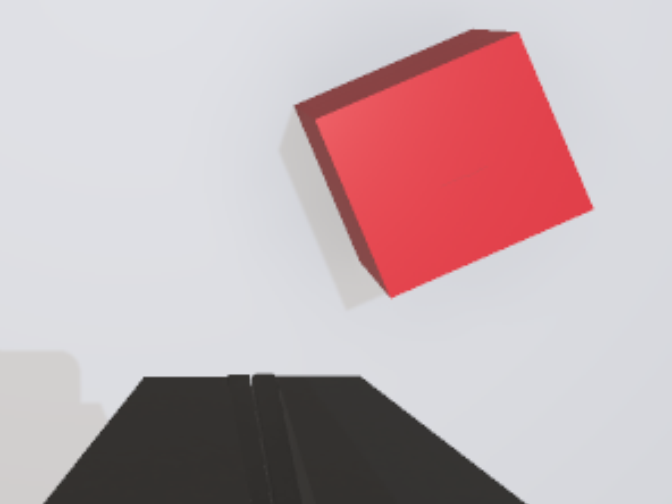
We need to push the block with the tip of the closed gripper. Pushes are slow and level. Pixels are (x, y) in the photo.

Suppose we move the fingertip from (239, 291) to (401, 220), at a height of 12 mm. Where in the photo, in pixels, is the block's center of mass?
(434, 154)

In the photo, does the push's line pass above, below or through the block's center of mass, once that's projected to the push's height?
Below it

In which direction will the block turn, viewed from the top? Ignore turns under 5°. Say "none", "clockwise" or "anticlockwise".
anticlockwise
